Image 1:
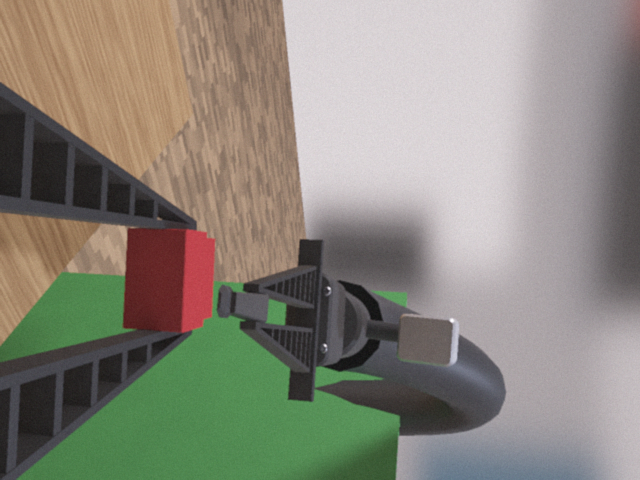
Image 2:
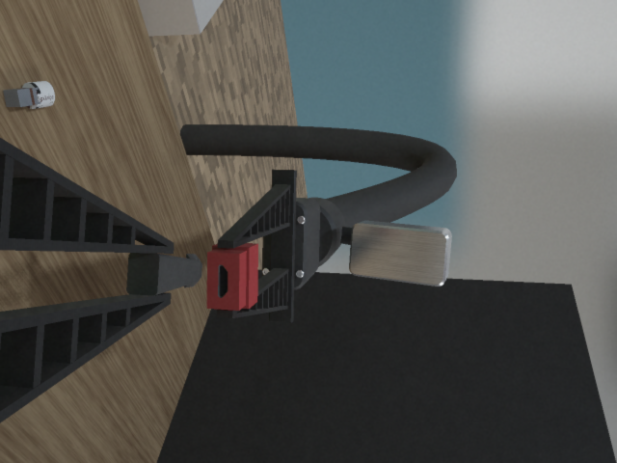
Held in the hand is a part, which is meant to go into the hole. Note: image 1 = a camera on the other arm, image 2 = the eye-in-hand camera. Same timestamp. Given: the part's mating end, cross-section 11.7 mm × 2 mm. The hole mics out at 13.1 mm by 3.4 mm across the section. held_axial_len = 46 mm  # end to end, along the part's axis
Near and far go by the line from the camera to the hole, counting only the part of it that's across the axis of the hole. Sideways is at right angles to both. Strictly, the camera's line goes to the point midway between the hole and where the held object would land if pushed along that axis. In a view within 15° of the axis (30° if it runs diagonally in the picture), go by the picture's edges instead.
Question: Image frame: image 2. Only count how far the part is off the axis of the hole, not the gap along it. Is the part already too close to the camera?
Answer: Yes

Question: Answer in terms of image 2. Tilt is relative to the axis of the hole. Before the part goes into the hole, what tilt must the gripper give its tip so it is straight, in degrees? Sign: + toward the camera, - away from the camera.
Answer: +4°

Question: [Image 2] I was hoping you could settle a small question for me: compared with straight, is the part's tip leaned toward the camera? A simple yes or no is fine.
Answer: No

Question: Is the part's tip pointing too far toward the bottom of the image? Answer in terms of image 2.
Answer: Yes

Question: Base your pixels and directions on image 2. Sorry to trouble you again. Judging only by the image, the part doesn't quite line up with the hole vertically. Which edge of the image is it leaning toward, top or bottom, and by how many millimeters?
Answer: Top, 7.9 mm

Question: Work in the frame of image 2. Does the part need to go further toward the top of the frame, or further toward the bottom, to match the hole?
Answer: Further toward the bottom

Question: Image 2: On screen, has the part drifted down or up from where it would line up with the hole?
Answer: Up
